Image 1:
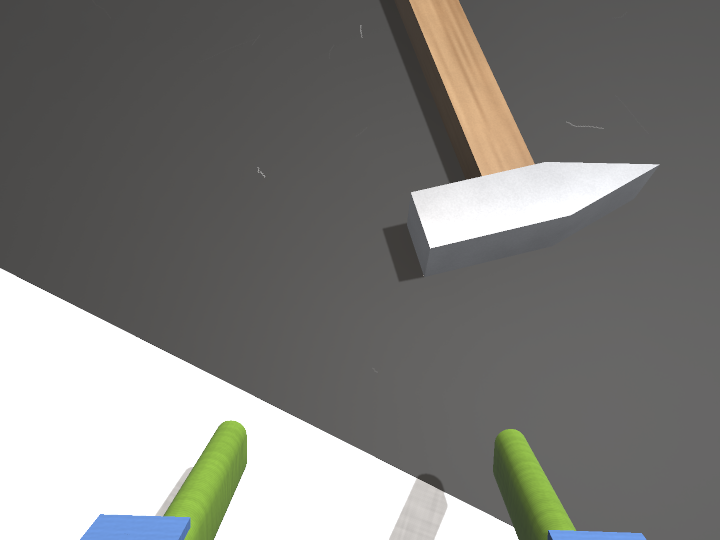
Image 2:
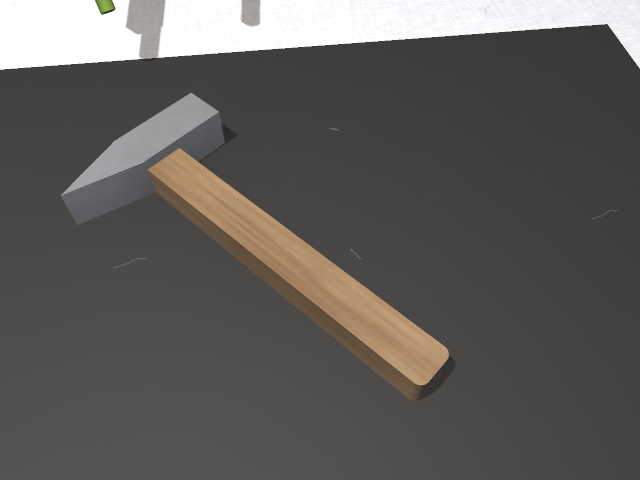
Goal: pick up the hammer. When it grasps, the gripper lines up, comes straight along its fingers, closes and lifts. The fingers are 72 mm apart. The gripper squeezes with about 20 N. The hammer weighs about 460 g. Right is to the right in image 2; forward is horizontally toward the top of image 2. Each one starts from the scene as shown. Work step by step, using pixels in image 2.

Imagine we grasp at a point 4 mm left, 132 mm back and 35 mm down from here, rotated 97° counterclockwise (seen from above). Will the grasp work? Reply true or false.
Open fingertips: (109, 141) and (168, 214)
Their height above the table: 10 mm
Way in: clear.
The fingers overlap it by 25 mm from their tips.
Width at the pads: 25 mm
Once gripped, the pads press on it about 10° from head-on.
Weight: about 460 g
Center of mass: (169, 163)
The pads can hold that.
Answer: true

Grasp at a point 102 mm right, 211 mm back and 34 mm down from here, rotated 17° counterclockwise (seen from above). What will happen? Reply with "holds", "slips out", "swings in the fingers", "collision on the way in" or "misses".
Open fingertips: (269, 343) and (366, 249)
Their height above the table: 11 mm
Way in: clear.
The fingers overlap it by 16 mm from their tips.
Width at the pads: 22 mm
Once gripped, the pads press on it head-on.
Weight: about 460 g
Center of mass: (169, 163)
That's more twist than the pads can resist.
Answer: swings in the fingers

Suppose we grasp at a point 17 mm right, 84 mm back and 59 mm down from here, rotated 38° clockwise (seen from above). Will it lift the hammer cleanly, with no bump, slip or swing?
Open fingertips: (139, 142) and (244, 152)
Their height above the table: -14 mm
Way in: a finger hits the table at (136, 106).
Answer: No

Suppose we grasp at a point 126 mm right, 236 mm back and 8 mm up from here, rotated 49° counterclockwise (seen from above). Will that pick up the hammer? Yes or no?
Open fingertips: (366, 376) and (386, 225)
Their height above the table: 53 mm
Way in: clear.
Between the pads: nothing. They close 35 mm short of it.
Answer: No

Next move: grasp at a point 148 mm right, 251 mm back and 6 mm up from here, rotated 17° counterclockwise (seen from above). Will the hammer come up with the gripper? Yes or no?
Open fingertips: (378, 396) and (483, 274)
Their height above the table: 51 mm
Way in: clear.
Between the pads: nothing. They close 46 mm to the side of it.
Answer: No

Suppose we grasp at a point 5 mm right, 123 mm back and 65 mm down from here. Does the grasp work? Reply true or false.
Open fingertips: (111, 221) and (218, 176)
Their height above the table: -20 mm
Way in: a finger hits the hammer at (191, 93).
Answer: false

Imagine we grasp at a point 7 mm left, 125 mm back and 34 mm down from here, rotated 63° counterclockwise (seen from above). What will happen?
Open fingertips: (140, 124) and (126, 214)
Their height above the table: 11 mm
Way in: clear.
The fingers overlap it by 24 mm from their tips.
Width at the pads: 40 mm
Once gripped, the pads press on it about 10° from head-on.
Weight: about 460 g
Center of mass: (169, 163)
The pads can hold that.
Answer: It's held firmly, and lifts cleanly.

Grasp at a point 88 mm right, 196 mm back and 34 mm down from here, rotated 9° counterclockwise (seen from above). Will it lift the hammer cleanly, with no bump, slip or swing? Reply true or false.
Open fingertips: (235, 307) and (344, 231)
Their height above the table: 11 mm
Way in: clear.
The fingers overlap it by 16 mm from their tips.
Width at the pads: 24 mm
Once gripped, the pads press on it about 5° from head-on.
Weight: about 460 g
Center of mass: (169, 163)
That's more twist than the pads can resist.
Answer: false
